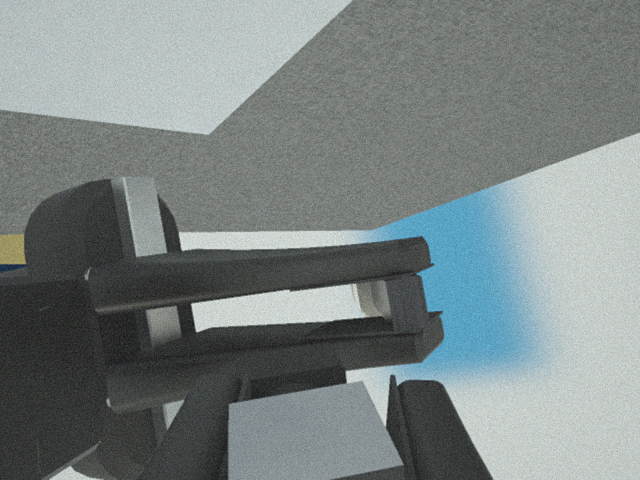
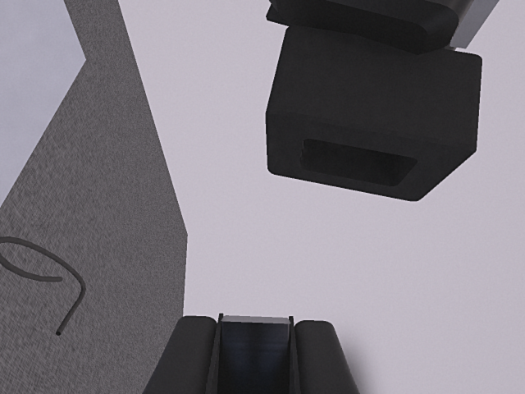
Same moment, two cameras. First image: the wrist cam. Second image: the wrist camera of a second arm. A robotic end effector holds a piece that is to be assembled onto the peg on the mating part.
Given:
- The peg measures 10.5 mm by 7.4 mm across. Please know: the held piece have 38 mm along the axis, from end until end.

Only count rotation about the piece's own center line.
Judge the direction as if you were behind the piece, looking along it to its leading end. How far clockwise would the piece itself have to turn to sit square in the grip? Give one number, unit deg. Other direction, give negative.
8
